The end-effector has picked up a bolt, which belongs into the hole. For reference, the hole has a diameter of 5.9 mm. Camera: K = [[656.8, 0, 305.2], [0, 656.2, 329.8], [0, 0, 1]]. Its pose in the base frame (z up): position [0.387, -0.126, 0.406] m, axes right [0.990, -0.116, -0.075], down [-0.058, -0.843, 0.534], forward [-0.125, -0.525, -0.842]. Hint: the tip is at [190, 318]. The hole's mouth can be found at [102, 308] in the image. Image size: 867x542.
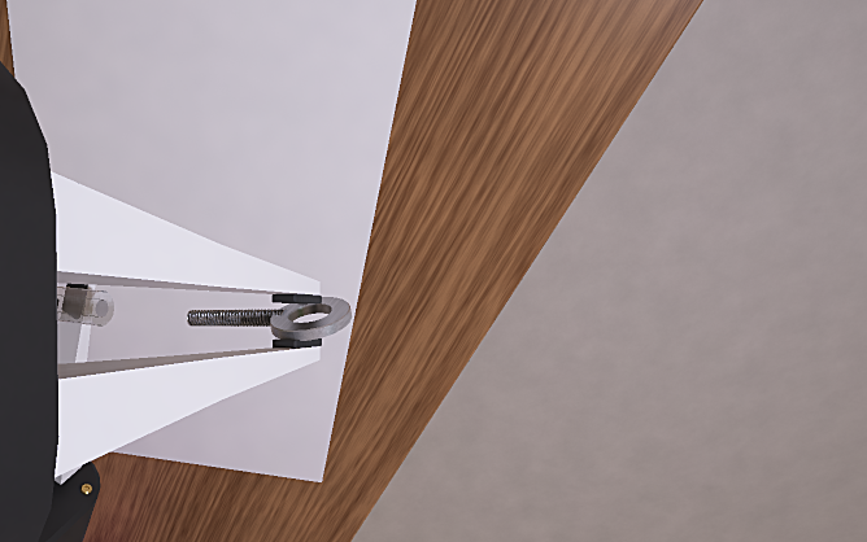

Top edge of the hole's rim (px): [103, 299]
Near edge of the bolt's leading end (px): [186, 317]
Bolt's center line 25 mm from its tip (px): [263, 317]
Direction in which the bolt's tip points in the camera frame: [-0.90, -0.01, 0.43]
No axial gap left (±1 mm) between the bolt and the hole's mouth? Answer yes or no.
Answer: No
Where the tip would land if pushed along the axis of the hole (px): [95, 307]
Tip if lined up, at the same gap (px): [196, 318]
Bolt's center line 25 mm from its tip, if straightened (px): [263, 326]
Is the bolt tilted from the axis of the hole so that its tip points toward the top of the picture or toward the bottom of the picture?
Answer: Down
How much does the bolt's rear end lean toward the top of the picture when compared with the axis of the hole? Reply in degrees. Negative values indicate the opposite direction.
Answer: 5
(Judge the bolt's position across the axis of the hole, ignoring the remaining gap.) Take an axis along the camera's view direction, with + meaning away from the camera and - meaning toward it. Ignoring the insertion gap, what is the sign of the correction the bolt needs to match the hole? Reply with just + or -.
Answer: +
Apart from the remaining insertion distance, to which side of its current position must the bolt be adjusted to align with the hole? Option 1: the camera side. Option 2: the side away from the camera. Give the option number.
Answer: 2
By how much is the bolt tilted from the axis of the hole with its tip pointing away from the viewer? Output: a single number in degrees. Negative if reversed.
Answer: 1
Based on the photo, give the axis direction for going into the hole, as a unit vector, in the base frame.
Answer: [-0.94, -0.03, -0.34]
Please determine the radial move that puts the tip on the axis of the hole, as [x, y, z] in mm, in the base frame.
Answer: [0.9, -1.8, -2.4]
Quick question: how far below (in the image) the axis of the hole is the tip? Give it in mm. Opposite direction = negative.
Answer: 0
